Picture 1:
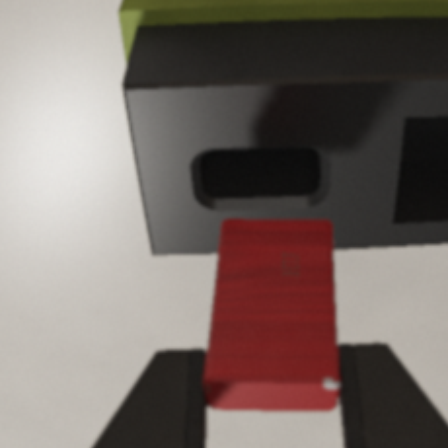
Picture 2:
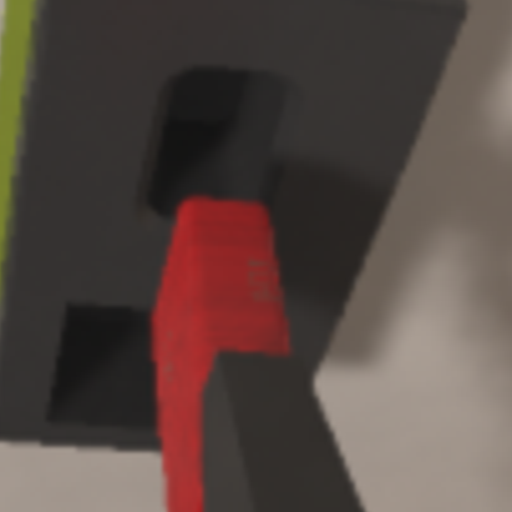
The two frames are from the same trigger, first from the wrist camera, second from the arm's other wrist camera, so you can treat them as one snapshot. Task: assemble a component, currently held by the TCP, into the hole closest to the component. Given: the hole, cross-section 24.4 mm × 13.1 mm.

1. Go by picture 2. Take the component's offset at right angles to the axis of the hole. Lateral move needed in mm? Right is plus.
2.1 mm
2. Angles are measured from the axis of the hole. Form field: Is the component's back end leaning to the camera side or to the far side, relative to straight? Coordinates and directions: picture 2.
The back end leans 3° to the camera side.
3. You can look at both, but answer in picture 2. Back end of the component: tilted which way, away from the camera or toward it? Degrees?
Toward the camera, 3°
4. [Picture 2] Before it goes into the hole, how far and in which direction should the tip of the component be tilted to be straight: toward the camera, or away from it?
3° toward the camera
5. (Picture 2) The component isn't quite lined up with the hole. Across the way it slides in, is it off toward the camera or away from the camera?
away
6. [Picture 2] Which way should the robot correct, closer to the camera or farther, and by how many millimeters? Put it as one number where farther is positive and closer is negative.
-2.2 mm
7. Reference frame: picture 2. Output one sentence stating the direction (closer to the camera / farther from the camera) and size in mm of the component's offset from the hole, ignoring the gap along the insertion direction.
The component is 2.2 mm farther from the camera.
